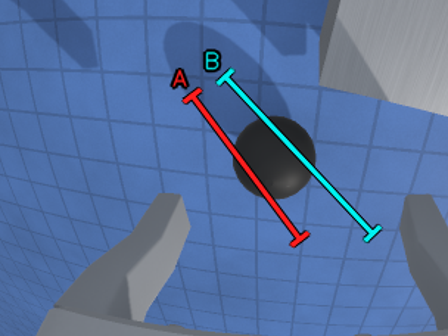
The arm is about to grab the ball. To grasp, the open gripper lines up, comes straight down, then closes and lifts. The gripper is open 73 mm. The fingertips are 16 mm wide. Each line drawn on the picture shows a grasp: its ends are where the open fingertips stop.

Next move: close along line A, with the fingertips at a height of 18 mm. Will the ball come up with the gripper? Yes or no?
Yes
